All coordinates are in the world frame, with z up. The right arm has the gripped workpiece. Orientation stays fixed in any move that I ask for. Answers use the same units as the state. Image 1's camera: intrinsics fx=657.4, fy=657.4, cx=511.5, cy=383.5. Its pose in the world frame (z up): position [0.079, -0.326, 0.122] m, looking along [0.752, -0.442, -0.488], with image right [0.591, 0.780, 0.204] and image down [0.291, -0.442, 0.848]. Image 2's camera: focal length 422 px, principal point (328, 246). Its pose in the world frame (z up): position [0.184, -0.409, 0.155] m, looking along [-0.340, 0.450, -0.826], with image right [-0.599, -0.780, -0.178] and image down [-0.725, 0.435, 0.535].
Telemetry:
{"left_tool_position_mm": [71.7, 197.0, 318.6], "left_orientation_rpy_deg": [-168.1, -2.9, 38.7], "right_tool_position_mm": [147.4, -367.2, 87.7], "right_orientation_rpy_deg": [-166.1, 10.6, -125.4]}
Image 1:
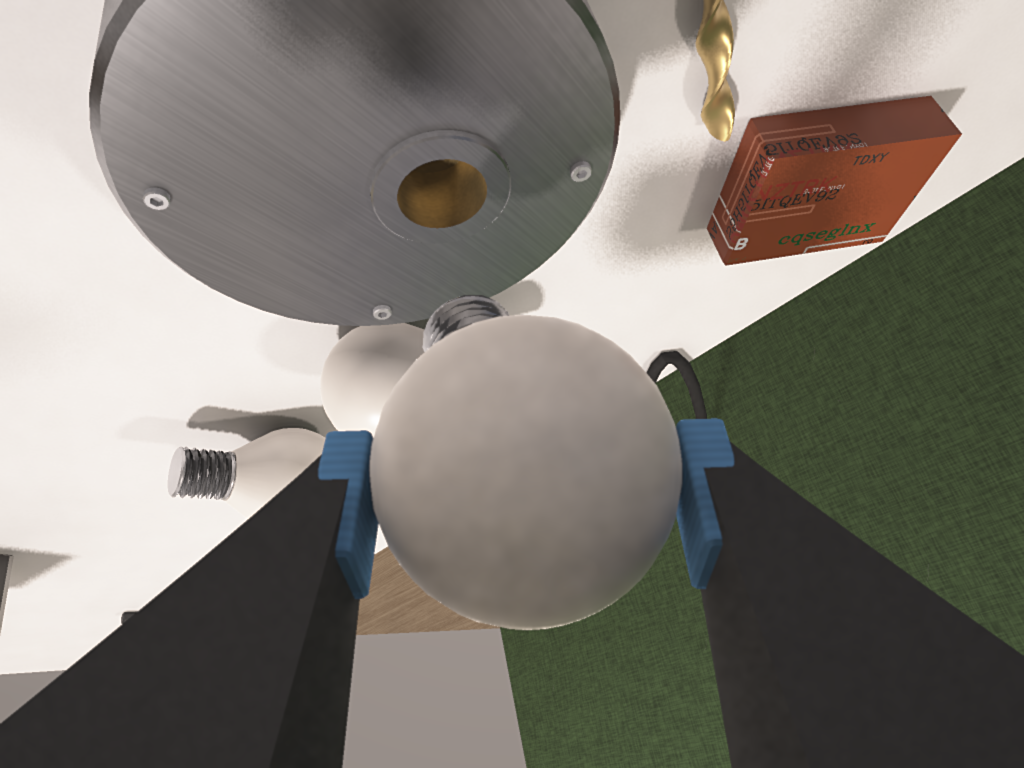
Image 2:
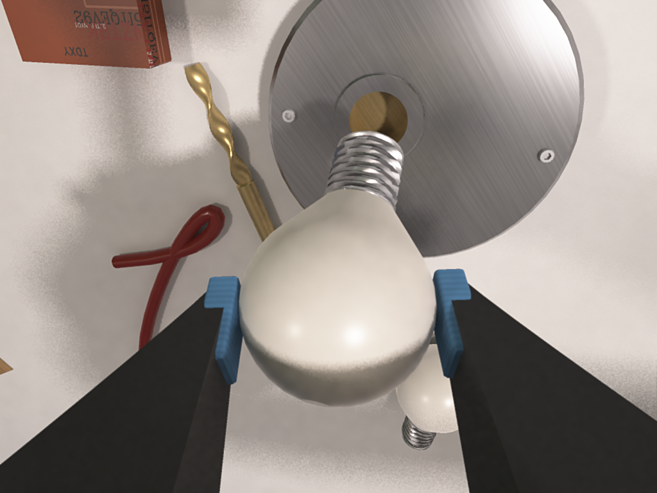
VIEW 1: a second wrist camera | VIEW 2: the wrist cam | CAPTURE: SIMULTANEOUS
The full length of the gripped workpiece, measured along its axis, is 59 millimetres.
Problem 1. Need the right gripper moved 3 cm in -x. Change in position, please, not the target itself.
[-30.0, 0.0, 0.0]
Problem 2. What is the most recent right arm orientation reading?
[-166.1, 10.6, -125.4]
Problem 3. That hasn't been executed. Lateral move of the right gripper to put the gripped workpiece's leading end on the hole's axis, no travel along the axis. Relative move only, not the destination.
[-1.2, 1.7, 0.0]
